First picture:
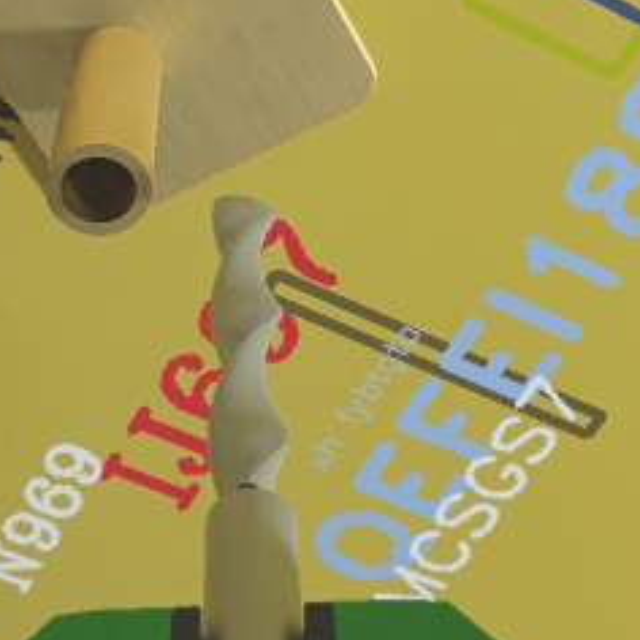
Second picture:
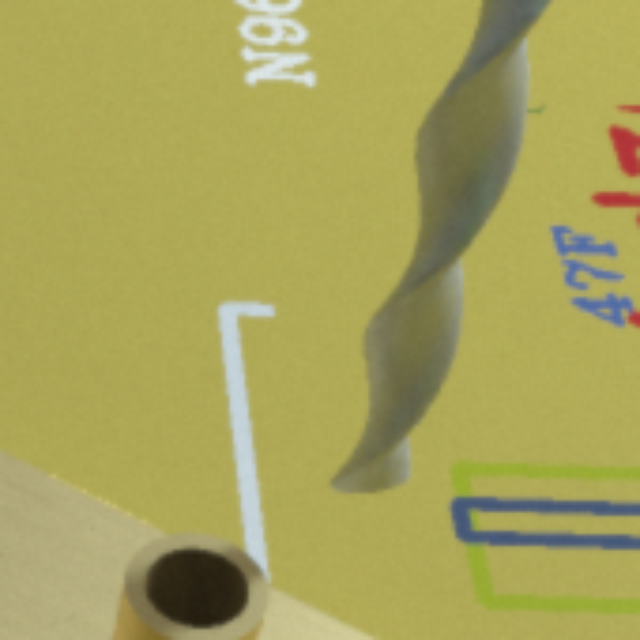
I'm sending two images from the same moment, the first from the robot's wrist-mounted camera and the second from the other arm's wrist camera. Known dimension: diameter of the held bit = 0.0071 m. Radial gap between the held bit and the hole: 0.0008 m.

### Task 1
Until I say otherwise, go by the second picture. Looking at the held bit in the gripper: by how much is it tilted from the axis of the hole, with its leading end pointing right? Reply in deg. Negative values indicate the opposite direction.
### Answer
2

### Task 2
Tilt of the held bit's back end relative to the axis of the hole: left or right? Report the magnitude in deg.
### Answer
2° left

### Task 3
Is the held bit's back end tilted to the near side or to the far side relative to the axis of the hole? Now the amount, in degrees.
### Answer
1° to the far side

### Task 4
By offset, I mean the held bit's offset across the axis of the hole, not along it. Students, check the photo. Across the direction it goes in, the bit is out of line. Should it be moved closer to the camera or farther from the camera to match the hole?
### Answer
Closer

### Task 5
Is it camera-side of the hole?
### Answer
No.

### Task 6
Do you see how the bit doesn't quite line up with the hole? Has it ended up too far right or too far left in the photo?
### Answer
It's ended up too far right.

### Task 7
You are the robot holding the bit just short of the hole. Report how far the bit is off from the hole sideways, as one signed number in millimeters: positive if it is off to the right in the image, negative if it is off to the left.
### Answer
+11.0 mm
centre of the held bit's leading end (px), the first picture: [244, 208]
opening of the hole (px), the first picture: [98, 190]
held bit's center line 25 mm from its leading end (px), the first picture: [247, 350]
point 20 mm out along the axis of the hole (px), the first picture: [82, 299]
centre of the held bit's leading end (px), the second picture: [370, 478]
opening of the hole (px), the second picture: [196, 587]
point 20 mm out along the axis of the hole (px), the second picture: [241, 413]
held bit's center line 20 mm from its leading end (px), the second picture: [426, 286]
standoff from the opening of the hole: 5.0 mm
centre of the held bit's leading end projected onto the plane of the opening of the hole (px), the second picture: [356, 519]
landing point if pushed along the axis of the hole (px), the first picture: [243, 184]
